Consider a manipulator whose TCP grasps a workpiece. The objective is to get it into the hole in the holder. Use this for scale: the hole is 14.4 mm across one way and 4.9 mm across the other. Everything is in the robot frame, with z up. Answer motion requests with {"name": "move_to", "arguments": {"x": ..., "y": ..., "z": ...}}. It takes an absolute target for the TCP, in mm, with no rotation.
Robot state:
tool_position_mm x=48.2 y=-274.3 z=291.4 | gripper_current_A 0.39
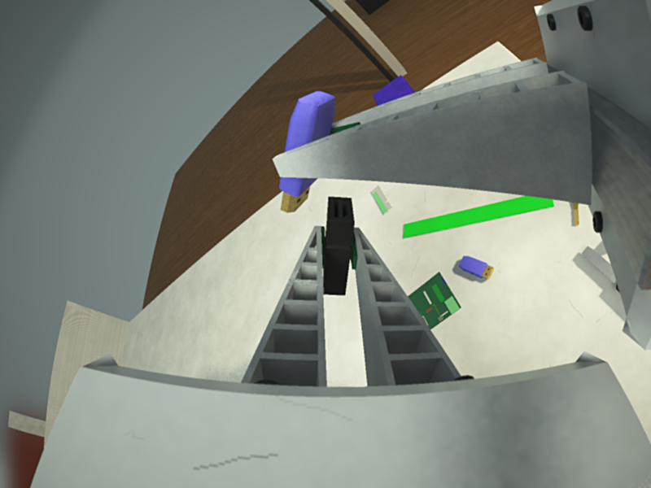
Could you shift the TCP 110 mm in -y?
{"name": "move_to", "arguments": {"x": 48.2, "y": -384.3, "z": 291.4}}
